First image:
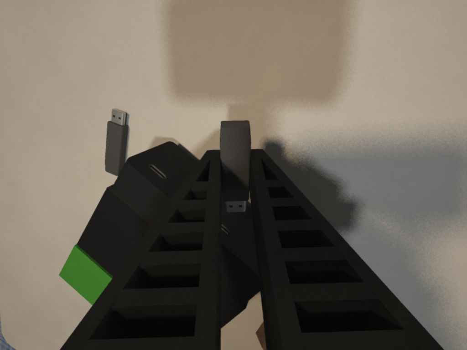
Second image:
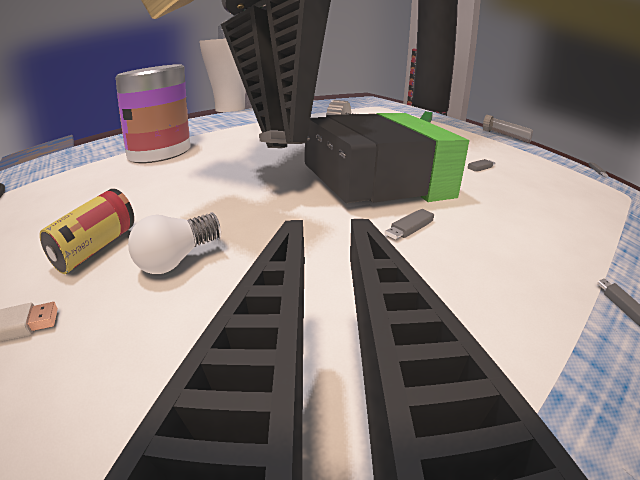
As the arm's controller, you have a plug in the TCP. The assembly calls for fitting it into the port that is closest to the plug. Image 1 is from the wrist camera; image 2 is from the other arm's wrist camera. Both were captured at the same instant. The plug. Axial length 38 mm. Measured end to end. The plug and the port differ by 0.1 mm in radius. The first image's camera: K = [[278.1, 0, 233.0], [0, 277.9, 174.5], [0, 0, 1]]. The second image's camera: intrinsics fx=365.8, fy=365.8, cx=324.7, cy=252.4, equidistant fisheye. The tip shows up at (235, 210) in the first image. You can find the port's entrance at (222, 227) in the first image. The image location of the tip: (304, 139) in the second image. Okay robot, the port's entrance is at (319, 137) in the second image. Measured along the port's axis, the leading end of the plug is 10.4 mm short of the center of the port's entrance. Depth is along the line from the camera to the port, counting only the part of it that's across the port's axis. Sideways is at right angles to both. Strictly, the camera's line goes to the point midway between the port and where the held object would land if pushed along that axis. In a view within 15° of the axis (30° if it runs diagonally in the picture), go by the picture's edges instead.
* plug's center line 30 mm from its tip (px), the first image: (235, 144)
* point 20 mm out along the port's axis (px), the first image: (251, 195)
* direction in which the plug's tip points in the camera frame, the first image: [0.01, 0.81, 0.59]
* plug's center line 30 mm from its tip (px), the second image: (273, 136)
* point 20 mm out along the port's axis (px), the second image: (290, 140)
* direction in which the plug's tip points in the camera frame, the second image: [0.56, -0.19, 0.81]
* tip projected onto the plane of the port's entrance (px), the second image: (319, 138)
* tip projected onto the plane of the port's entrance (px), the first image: (221, 226)

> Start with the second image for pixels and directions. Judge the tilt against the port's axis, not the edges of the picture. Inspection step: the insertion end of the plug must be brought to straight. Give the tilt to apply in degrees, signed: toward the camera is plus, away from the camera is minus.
34°

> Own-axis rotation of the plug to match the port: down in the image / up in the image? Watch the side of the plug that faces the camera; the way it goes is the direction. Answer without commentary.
down

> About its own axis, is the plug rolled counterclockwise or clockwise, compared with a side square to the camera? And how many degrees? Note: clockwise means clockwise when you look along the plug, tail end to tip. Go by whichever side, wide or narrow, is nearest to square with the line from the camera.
Unclear from this view: somewhere between 5 degrees counterclockwise and 42 degrees counterclockwise. I'd look again from closer, or from another side.

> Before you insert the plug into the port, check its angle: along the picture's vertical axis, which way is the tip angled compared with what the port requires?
Down
